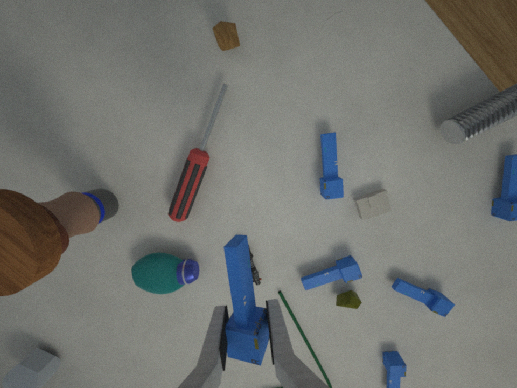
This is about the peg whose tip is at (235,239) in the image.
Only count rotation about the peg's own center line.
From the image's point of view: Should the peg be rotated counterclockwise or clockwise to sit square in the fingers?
Counterclockwise

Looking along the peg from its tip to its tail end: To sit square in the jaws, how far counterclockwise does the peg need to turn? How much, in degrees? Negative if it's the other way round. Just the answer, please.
21

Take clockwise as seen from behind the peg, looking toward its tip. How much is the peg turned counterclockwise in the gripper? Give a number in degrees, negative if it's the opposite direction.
21
